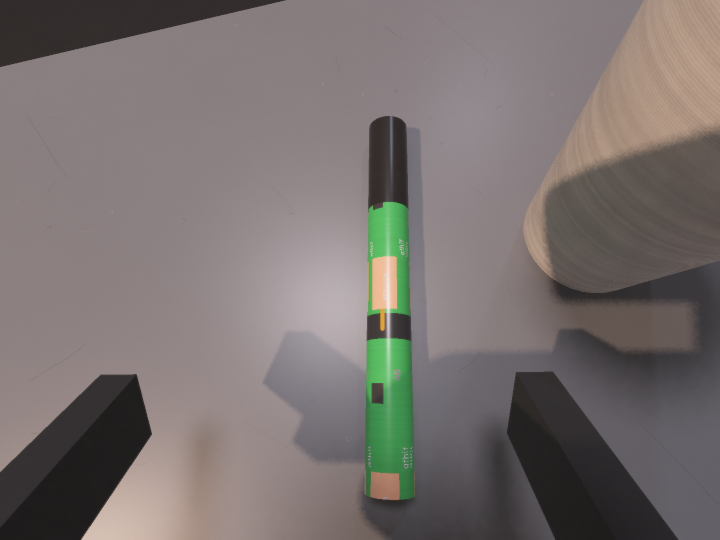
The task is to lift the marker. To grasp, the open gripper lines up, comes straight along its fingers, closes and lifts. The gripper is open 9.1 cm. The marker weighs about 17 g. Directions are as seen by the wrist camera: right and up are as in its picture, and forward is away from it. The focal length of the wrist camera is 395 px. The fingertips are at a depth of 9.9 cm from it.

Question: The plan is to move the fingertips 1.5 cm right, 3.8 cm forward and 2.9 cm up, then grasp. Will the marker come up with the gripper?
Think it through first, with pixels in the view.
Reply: Open fingertips: (247, 283) and (510, 281)
Their height above the table: 1.9 cm
Way in: clear.
The fingers overlap it by 0.3 cm from their tips.
They meet a corner or a slope.
That's too steep for friction to hold.
Answer: No.

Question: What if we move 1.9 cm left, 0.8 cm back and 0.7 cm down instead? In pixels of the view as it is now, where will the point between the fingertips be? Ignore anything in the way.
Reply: (241, 442)

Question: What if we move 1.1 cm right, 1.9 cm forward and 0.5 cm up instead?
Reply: (367, 363)
